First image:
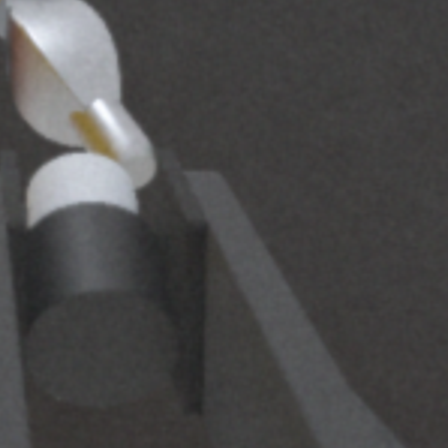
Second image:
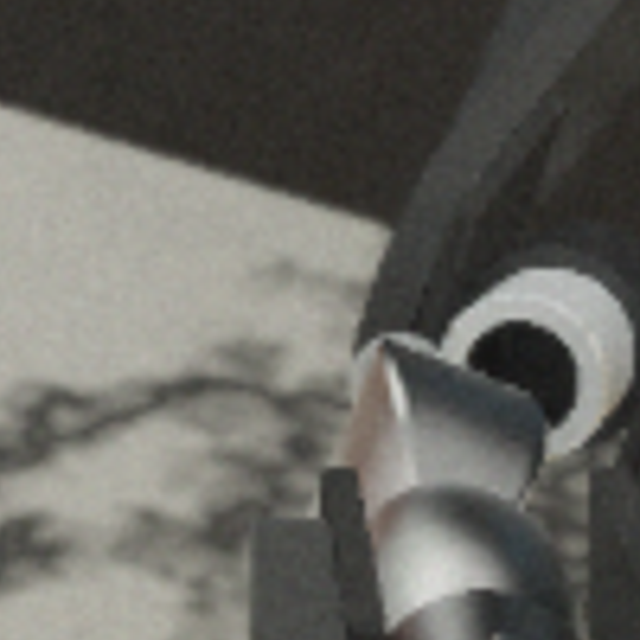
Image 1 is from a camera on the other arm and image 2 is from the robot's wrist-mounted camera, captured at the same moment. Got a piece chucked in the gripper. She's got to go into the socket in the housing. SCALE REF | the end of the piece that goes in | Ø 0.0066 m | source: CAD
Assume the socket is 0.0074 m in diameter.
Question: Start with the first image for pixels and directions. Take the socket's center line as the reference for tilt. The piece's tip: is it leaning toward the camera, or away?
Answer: away

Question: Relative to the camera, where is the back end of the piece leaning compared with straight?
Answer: Toward the camera

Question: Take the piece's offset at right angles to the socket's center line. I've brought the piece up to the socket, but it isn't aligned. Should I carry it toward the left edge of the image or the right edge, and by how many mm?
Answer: The left edge, 6 mm

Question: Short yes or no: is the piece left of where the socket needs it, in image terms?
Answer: No

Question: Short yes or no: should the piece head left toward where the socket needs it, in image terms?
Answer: Yes

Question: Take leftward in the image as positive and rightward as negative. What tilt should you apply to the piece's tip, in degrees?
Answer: 18°

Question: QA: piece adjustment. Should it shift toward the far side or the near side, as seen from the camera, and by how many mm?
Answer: Near side, 3 mm

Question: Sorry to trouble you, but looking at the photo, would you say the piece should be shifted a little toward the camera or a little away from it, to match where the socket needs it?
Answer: toward
